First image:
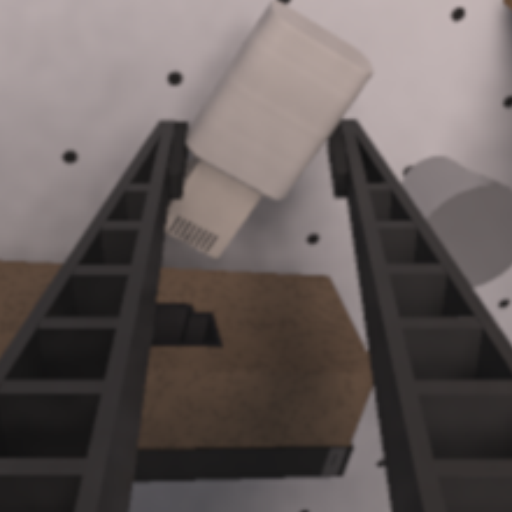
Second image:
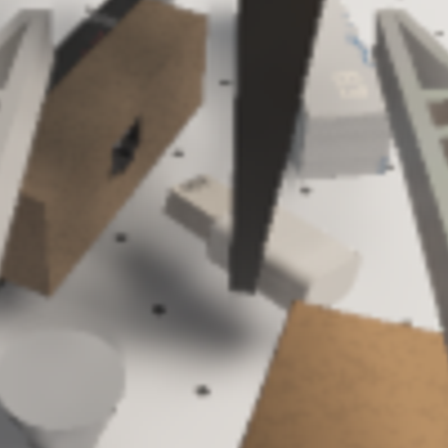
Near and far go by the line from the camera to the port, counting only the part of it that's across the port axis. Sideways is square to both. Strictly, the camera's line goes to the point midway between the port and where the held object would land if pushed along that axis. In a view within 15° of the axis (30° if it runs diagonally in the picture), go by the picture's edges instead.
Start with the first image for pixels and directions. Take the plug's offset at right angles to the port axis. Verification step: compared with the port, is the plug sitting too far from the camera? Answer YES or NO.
YES
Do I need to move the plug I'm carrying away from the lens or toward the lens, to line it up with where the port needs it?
I need to move it toward the lens.
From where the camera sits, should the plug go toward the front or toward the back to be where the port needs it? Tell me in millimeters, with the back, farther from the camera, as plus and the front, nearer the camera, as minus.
-7 mm
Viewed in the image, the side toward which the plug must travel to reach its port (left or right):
Right
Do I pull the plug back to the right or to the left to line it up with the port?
right
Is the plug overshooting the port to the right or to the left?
left
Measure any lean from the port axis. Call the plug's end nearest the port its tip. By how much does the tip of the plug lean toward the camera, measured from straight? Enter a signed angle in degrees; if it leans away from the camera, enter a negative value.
5°
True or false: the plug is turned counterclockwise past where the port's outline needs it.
False
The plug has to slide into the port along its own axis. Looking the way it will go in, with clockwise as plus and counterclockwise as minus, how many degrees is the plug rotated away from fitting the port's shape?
+14°
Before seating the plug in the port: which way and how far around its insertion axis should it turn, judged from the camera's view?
counterclockwise 14°
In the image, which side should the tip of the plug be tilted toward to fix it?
Right
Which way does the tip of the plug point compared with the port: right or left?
Left
